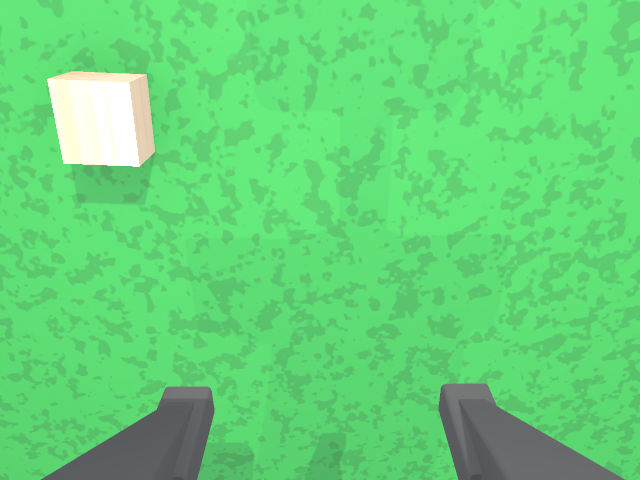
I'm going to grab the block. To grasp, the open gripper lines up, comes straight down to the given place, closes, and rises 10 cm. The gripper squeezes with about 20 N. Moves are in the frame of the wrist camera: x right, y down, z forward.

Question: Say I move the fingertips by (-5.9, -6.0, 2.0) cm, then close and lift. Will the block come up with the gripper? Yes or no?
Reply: No

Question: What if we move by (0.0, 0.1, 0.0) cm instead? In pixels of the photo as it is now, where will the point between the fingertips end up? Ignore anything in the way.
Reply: (326, 402)

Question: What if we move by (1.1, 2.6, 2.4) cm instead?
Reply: (367, 469)
